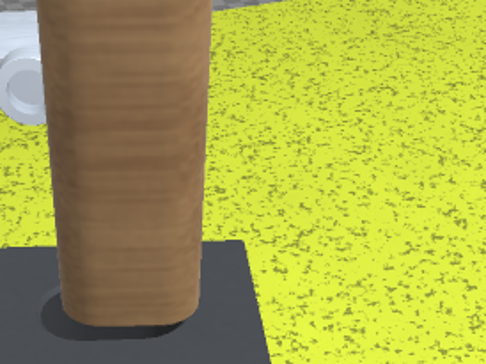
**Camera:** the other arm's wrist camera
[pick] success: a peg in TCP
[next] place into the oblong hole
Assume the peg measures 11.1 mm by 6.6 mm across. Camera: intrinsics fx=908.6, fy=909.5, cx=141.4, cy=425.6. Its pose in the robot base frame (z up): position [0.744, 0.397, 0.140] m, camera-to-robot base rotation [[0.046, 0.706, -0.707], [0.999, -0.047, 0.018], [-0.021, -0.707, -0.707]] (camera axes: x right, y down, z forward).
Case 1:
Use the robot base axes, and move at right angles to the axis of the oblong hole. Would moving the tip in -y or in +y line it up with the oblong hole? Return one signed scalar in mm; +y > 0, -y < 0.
-1.5
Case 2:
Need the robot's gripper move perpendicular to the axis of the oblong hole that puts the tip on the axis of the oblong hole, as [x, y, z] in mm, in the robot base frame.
[0.0, -1.5, 0.0]
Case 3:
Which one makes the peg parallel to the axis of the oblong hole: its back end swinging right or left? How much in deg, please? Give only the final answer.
0 degrees
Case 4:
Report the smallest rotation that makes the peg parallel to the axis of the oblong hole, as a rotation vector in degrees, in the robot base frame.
[0, 0, 0]
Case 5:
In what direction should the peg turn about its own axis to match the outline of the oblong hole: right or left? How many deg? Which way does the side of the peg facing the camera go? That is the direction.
2 degrees right
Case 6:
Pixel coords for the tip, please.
[130, 306]
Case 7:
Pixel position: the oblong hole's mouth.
[112, 308]
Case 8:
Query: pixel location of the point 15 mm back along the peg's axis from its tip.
[127, 134]
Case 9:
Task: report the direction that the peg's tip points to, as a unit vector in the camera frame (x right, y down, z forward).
[0.01, 0.71, 0.71]
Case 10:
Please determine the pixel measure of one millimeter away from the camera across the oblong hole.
7.5
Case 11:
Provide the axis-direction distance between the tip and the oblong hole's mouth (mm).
0.2
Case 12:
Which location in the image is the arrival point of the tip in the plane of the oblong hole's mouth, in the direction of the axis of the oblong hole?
[130, 307]
